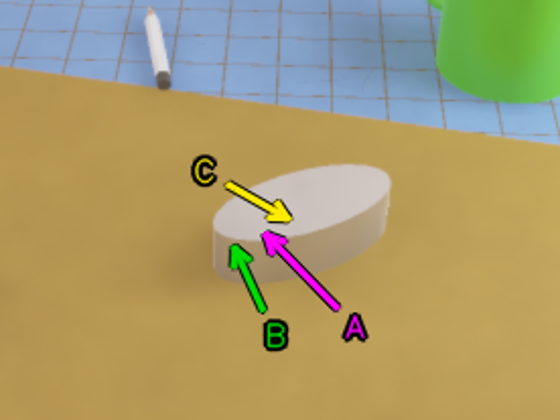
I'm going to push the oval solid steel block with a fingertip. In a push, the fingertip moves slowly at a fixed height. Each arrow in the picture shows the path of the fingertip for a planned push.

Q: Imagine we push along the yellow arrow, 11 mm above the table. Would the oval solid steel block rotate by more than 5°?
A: No
